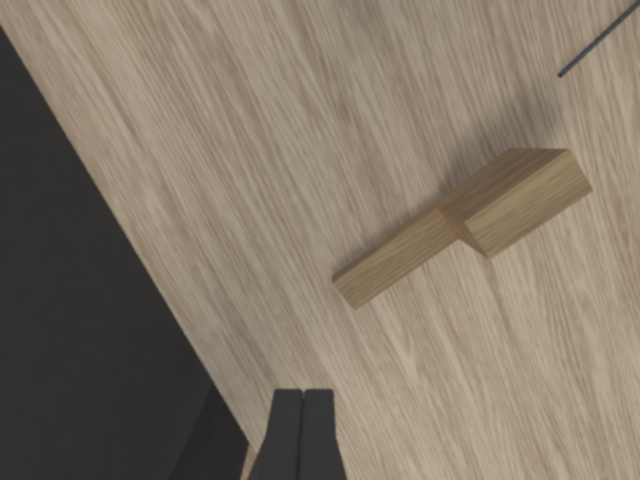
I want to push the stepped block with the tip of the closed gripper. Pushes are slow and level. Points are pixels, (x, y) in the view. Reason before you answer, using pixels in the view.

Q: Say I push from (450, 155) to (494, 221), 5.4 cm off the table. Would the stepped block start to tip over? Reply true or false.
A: Center of mass: (472, 214)
The push is 5.4 cm up, and the edge of the base is 1.4 cm past the center of mass.
Tipping takes table friction over about 0.3, and most tables have more.
Answer: true
